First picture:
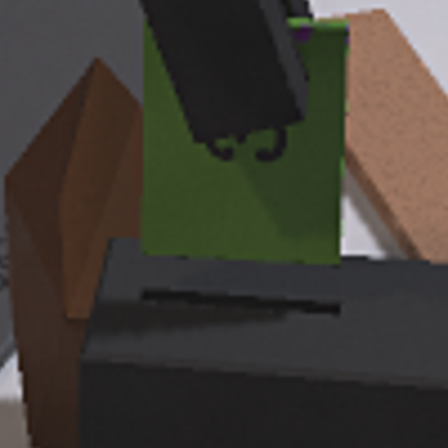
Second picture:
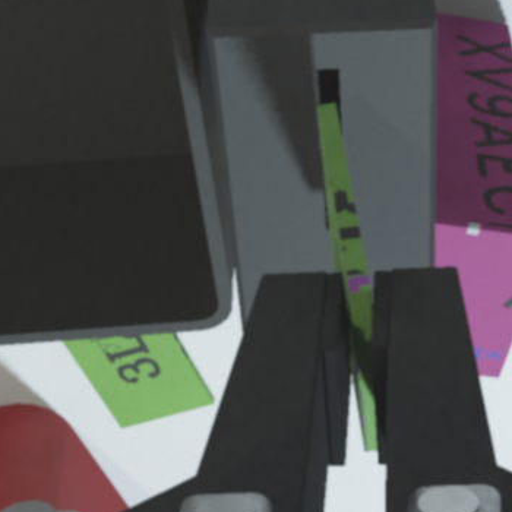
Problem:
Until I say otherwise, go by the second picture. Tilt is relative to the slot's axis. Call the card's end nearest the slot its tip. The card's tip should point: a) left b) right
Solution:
b
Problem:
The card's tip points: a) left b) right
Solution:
a
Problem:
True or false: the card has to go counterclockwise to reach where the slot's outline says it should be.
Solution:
False.
